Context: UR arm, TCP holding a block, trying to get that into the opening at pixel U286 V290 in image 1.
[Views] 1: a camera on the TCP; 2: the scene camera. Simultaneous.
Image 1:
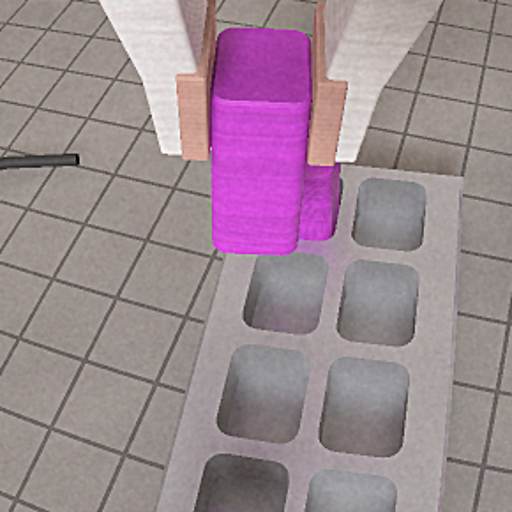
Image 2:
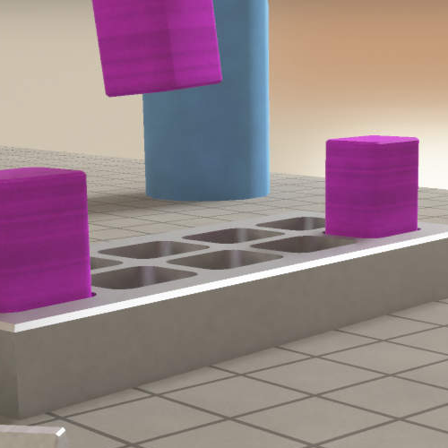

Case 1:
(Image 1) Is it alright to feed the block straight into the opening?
Not yet. Swing the block's top 6° left and 3° towards the camera, pivoting on its tip. Roll it 10° clockwise, as seen from its top. Shift the block 5.8 mm right and 7.1 mm away from the camera. Then slide it straight in.

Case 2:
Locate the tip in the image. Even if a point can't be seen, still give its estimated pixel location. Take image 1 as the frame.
(256, 214)

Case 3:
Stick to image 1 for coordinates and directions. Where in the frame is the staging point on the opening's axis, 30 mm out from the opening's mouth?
(281, 221)

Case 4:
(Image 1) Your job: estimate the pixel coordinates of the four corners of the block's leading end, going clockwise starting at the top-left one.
(221, 176), (294, 179), (294, 255), (214, 252)

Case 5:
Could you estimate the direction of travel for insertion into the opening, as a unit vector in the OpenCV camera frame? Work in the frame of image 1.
[0.01, 0.69, 0.73]

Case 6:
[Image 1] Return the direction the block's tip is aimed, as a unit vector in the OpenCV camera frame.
[-0.08, 0.73, 0.68]

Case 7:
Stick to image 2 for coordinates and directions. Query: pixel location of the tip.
(165, 90)

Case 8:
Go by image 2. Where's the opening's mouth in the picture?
(133, 277)

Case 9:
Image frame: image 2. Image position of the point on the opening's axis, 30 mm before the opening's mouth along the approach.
(129, 145)

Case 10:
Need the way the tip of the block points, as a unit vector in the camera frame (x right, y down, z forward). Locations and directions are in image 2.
[0.11, 0.97, 0.23]

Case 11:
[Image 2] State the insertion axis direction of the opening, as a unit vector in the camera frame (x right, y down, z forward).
[0.01, 0.97, 0.23]

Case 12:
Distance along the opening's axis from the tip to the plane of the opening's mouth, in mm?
42.2 mm

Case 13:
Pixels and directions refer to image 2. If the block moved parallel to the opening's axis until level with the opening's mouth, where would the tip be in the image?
(170, 273)

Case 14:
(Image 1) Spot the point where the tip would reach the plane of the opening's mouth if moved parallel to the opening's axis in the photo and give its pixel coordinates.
(267, 314)

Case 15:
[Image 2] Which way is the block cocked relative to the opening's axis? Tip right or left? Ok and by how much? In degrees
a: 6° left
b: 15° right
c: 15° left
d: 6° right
d
